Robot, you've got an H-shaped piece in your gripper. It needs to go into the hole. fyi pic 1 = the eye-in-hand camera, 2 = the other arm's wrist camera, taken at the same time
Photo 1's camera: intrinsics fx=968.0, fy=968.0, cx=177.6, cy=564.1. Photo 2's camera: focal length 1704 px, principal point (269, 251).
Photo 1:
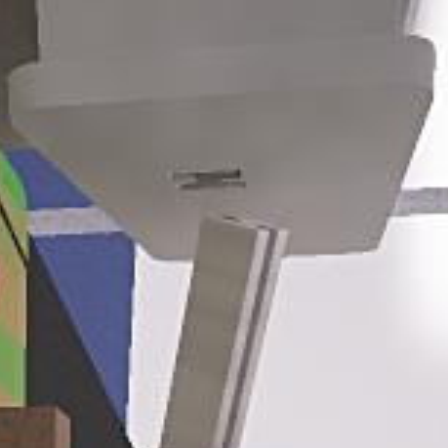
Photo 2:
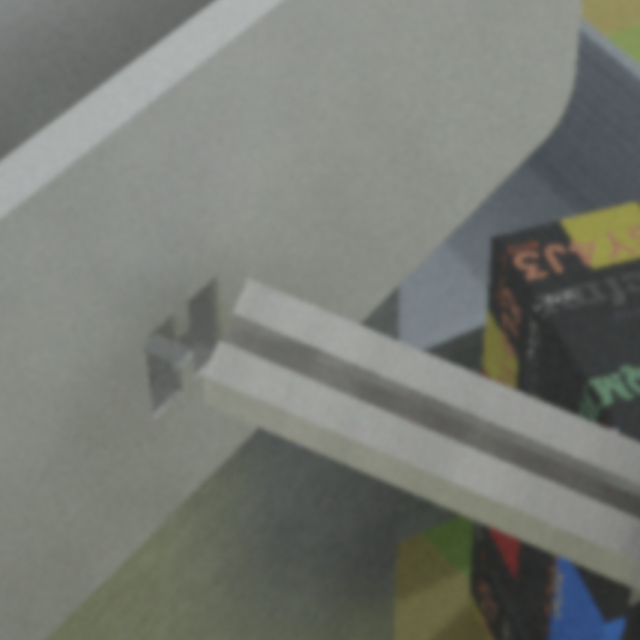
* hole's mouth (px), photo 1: (207, 181)
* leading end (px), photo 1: (246, 222)
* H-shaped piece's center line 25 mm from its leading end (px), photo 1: (202, 431)
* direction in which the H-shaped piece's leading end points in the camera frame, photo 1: [0.18, -0.87, -0.45]
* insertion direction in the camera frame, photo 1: [-0.03, -0.99, -0.15]
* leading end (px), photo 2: (226, 342)
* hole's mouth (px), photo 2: (185, 347)
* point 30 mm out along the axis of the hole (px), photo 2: (556, 541)
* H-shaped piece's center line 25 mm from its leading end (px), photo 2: (573, 489)
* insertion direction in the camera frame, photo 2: [-0.80, -0.38, 0.47]
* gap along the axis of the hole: 5.0 mm
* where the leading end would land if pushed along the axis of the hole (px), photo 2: (169, 313)
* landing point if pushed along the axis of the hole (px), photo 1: (245, 176)
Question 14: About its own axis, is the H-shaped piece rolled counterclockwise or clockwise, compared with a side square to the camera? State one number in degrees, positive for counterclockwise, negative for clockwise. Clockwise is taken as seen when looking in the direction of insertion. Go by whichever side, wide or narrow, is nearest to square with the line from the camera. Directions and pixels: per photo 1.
+27.8
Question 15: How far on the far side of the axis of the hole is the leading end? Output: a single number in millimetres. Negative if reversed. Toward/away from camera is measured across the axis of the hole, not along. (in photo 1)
-1.6
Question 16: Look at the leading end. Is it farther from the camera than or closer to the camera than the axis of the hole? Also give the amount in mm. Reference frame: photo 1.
closer, 1.6 mm
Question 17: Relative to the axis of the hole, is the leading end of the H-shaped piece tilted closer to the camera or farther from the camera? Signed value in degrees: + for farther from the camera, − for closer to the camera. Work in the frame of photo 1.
-17.8
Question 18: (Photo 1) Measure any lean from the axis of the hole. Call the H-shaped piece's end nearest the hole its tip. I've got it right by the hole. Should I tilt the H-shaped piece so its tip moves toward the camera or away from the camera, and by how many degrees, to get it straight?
Tip away from the camera, 17.8°
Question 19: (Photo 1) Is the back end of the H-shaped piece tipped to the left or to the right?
left
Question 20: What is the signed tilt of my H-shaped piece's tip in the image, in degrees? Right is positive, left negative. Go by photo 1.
12.9°
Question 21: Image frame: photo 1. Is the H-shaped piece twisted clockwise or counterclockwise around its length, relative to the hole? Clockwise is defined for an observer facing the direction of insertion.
counterclockwise
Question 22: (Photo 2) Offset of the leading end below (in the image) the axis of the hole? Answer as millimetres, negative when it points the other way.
-1.6
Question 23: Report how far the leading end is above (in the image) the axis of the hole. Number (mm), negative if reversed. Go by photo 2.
+1.6
